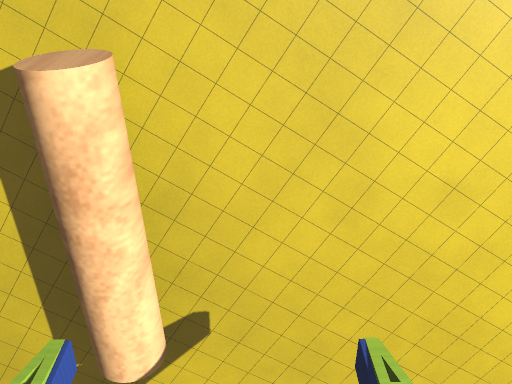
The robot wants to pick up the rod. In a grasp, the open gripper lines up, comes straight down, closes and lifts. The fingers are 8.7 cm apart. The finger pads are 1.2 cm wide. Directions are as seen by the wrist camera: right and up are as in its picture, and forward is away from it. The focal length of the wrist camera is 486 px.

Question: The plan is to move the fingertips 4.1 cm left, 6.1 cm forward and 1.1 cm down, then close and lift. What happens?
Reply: It's held firmly, and lifts cleanly.
